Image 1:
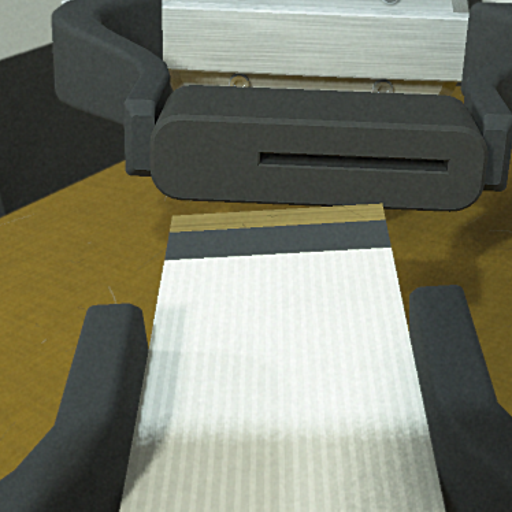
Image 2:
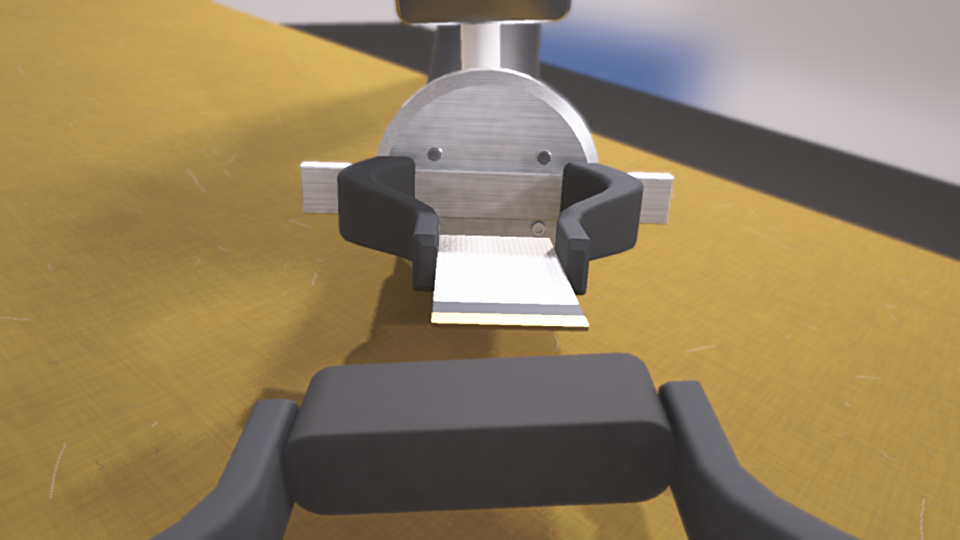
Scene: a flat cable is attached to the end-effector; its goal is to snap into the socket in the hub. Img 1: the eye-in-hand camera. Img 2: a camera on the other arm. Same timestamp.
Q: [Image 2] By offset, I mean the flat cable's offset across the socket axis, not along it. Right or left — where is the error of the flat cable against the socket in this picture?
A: Right
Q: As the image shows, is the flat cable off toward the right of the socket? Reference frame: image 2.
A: Yes
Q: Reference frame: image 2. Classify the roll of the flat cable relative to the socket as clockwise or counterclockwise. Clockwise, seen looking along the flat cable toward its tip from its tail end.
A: counterclockwise
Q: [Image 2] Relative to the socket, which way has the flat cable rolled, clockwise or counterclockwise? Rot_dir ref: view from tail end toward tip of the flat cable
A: counterclockwise
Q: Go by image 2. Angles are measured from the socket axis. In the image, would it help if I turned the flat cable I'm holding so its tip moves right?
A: No
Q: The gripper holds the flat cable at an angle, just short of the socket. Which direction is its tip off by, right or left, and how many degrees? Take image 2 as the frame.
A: Right, 2 degrees
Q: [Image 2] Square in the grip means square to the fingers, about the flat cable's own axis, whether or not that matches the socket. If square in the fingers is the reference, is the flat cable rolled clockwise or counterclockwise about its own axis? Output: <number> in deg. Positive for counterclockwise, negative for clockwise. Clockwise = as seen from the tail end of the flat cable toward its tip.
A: 0
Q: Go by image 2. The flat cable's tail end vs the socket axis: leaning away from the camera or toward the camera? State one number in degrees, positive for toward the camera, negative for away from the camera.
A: -7
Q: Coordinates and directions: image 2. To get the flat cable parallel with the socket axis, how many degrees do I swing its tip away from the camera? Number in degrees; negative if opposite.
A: 7
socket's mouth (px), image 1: x=353, y=163
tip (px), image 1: x=277, y=213
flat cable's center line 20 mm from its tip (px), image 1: x=278, y=307
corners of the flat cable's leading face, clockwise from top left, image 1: x=172, y=215, x=381, y=203, x=381, y=210, x=173, y=222
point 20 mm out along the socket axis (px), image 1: x=361, y=219
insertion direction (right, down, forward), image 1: [0.03, -0.35, 0.94]
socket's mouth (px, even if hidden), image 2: x=443, y=392
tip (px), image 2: x=510, y=326
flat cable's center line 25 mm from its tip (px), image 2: x=501, y=277
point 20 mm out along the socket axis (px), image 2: x=448, y=324
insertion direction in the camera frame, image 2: [0.00, 0.45, -0.89]
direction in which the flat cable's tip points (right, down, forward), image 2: [0.03, 0.34, -0.94]
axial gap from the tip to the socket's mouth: 19 mm
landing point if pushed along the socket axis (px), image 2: x=515, y=391
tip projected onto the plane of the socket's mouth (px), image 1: x=280, y=161
